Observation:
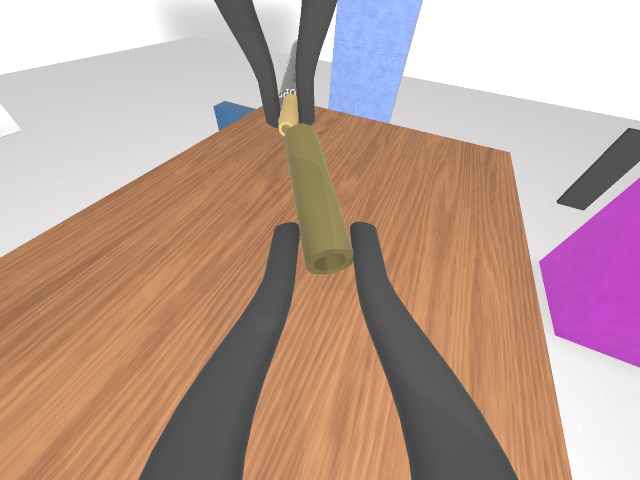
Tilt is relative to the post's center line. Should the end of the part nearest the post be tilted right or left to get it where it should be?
right
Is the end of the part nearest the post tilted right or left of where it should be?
left
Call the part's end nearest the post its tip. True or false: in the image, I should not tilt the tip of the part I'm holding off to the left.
True
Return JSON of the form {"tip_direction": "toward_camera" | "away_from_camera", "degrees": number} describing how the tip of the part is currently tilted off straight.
{"tip_direction": "toward_camera", "degrees": 1.7}
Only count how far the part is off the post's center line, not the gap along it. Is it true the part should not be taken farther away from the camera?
No
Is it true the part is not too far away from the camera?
Yes
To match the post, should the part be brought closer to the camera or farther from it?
Farther
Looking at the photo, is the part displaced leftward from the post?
No
